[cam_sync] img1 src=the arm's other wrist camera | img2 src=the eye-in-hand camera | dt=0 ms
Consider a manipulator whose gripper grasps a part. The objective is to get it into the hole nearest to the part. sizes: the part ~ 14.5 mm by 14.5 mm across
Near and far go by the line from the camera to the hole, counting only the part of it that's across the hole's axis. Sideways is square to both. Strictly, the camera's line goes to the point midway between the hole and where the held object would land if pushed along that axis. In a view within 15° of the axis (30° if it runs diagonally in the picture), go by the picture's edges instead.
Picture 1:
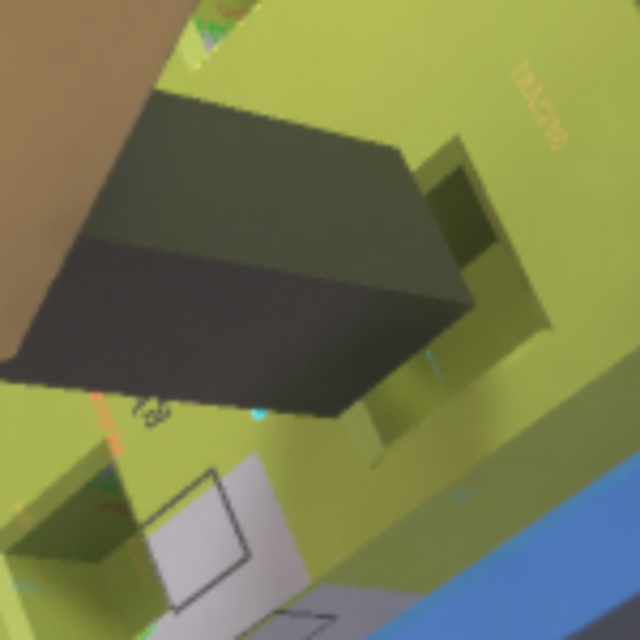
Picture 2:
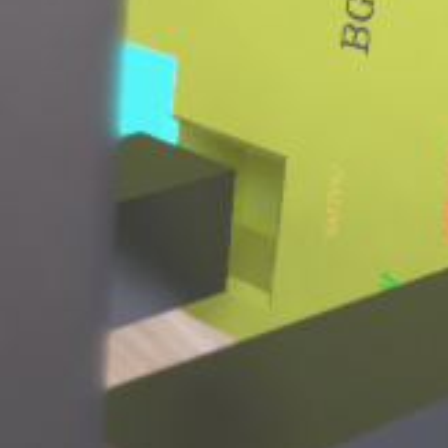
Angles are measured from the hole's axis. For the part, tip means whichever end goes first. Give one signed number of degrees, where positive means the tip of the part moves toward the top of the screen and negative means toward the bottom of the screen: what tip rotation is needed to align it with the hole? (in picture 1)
-2.4

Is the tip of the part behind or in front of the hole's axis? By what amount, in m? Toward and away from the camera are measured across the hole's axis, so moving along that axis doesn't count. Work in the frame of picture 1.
behind, 0.0008 m

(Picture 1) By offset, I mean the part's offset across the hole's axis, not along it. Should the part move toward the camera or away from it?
toward
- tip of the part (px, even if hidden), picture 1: [370, 286]
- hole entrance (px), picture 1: [411, 306]
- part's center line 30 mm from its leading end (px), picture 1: [104, 240]
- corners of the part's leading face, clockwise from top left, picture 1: [276, 270], [401, 158], [473, 304], [341, 410]
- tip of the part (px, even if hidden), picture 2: [186, 208]
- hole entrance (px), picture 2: [213, 208]
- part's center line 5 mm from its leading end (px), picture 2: [153, 217]
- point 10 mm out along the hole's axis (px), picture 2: [151, 225]
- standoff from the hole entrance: 0.0047 m
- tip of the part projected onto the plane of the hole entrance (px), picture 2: [214, 200]
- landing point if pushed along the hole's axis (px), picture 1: [406, 295]
